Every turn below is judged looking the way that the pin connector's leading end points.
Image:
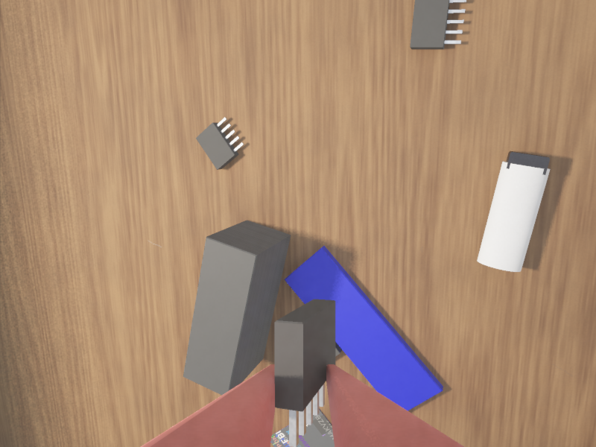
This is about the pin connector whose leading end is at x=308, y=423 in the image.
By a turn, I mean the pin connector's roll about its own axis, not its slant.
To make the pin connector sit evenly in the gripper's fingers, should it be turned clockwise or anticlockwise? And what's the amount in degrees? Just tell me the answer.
18 degrees anticlockwise
